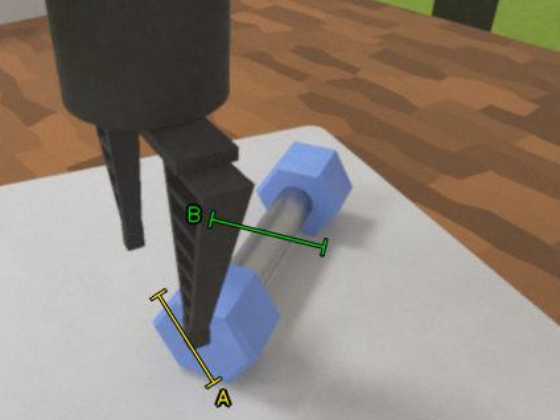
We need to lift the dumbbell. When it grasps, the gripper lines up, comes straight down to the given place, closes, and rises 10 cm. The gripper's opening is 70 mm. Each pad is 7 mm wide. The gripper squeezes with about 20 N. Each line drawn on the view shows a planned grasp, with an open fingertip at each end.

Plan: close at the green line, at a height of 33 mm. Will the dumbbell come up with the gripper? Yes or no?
No
